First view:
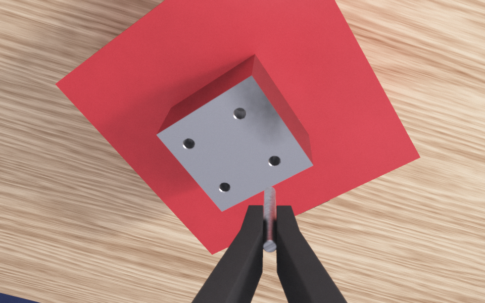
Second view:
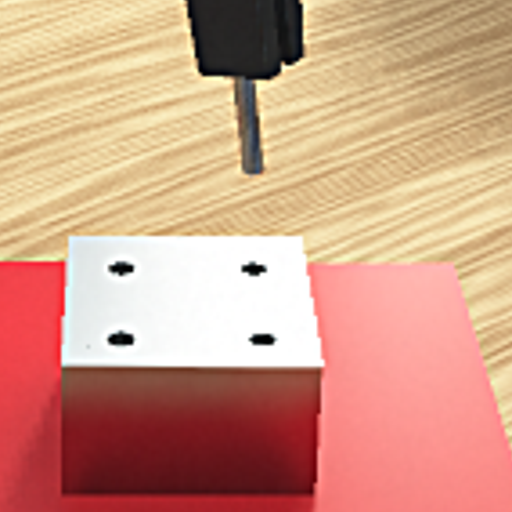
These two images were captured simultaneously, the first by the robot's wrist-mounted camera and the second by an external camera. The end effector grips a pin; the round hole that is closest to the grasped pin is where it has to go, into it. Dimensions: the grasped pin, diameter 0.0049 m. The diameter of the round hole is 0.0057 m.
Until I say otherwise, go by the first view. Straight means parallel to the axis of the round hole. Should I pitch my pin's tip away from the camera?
No.
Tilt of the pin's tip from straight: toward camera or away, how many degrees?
Away, 9°
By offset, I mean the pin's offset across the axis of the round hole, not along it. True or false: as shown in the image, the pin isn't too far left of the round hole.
False
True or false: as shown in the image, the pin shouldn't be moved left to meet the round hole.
True
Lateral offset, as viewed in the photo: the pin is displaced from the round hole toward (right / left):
Left
